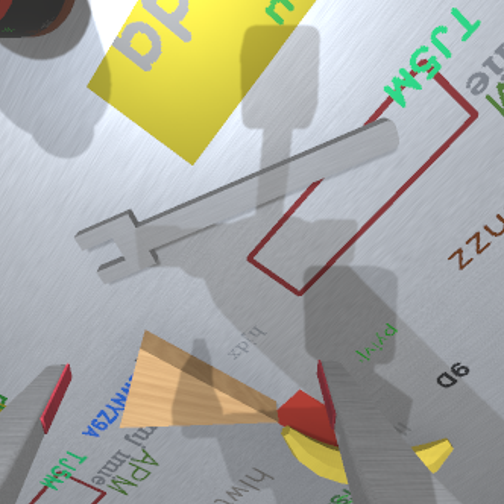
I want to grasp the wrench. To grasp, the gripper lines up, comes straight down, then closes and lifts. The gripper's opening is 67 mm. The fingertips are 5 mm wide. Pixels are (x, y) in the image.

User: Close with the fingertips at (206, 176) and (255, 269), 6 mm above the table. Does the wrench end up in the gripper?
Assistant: Yes
